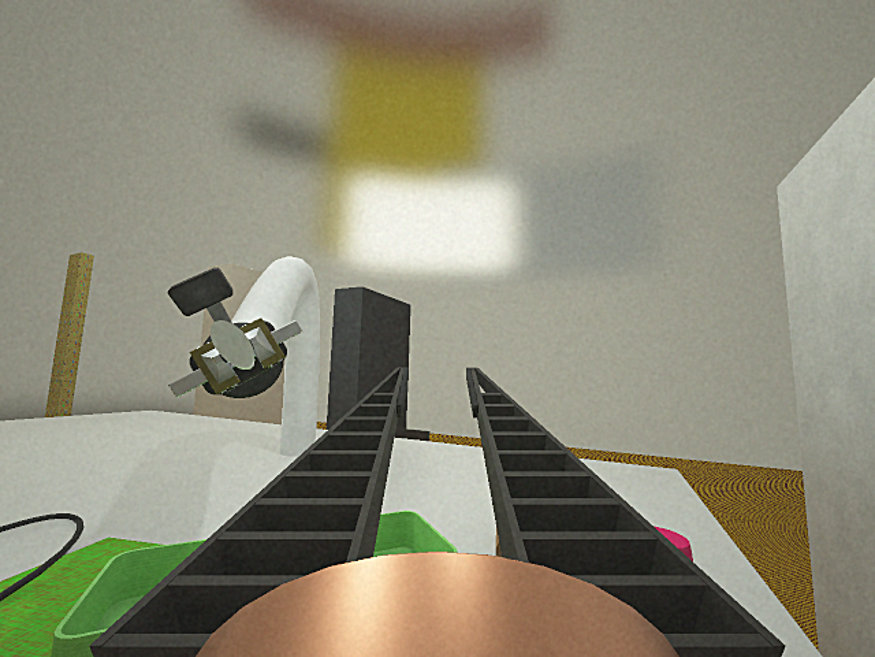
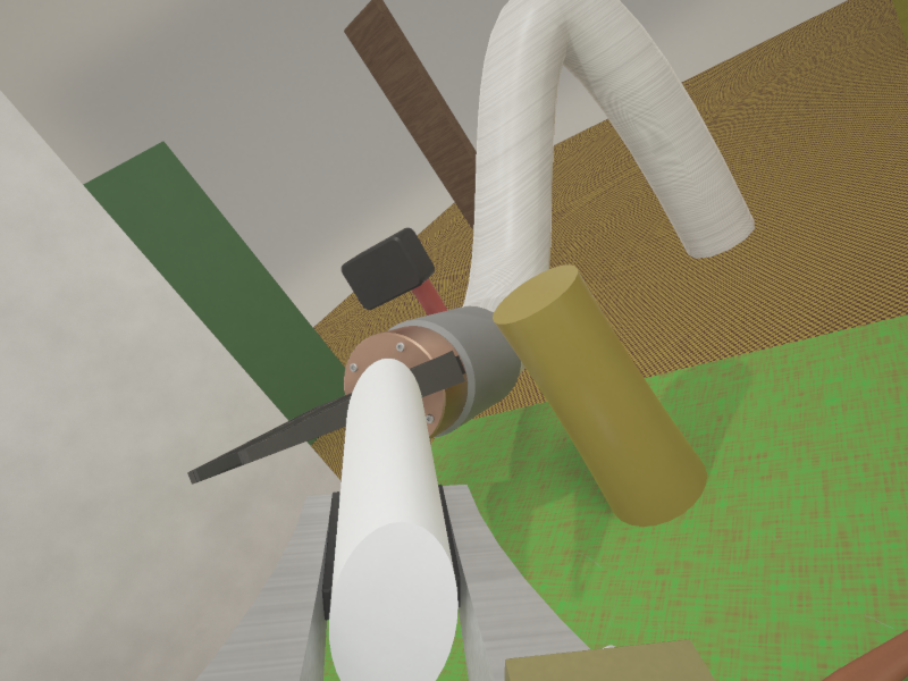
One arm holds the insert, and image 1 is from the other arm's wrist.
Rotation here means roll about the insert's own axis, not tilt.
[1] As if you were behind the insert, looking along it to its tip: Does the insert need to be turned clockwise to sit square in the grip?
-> No
